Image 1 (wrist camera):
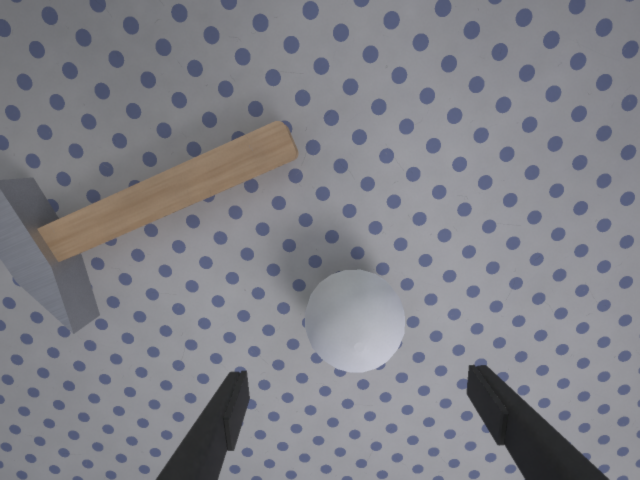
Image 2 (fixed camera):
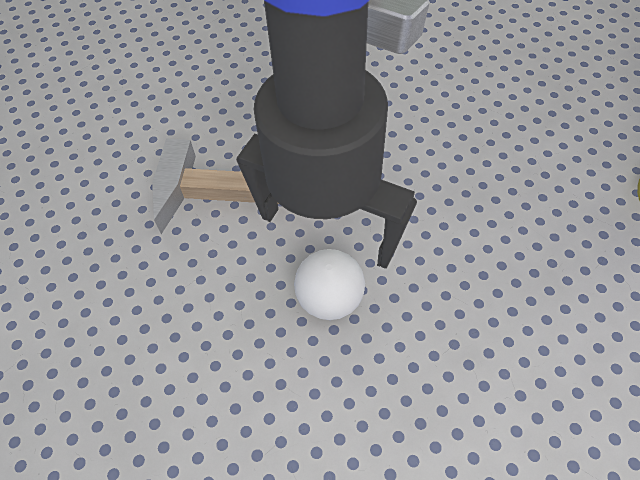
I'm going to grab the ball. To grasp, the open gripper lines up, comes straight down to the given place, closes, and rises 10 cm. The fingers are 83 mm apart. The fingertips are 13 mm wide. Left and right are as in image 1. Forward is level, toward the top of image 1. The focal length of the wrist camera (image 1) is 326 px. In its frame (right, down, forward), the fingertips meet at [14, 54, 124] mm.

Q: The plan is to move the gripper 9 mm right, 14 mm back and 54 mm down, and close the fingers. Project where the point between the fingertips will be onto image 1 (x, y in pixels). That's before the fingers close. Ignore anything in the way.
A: [363, 338]

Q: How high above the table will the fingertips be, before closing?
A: 33 mm

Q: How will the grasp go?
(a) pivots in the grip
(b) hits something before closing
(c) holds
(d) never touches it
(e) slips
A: c

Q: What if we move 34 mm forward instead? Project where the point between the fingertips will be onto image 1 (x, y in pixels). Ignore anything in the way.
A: [359, 300]

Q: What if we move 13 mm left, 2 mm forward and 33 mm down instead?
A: [323, 331]

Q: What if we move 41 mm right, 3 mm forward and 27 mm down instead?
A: [441, 337]

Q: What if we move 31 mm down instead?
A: [350, 337]

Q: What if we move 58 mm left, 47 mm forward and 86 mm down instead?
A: [248, 217]

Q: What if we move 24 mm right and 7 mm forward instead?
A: [422, 365]
